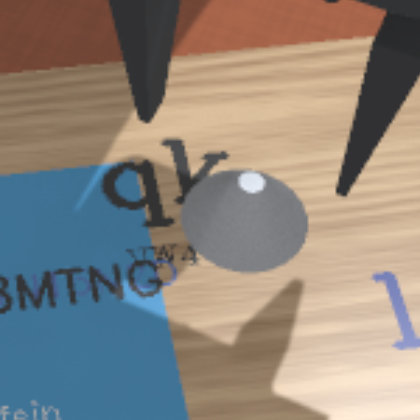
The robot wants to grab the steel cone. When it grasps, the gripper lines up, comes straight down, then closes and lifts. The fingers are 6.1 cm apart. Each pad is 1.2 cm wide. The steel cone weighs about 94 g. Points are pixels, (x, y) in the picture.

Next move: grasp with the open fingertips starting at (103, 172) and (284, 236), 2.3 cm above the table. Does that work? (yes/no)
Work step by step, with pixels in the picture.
Way in: clear.
Between the pads: nothing. They close 1.1 cm short of it.
Answer: no
